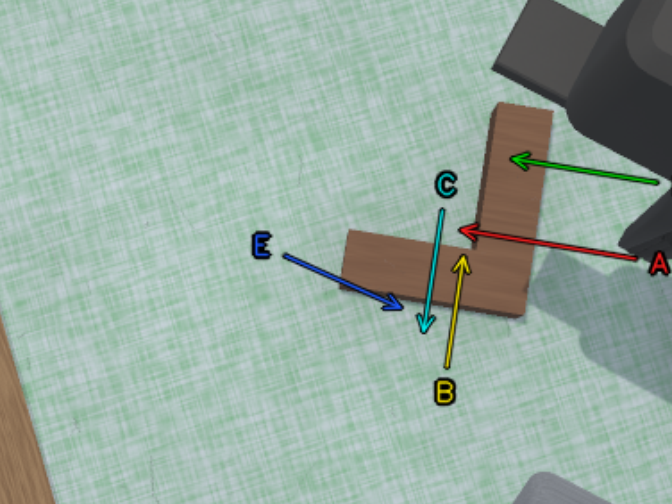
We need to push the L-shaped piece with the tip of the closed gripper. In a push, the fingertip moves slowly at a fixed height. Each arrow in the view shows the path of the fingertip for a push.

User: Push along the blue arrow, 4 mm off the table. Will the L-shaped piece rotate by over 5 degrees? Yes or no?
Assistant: Yes
